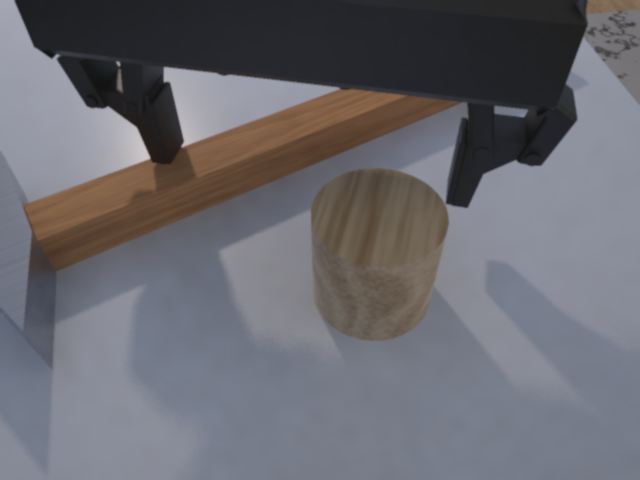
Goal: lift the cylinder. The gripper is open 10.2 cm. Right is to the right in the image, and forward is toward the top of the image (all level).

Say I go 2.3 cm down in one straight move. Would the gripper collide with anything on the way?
Yes.
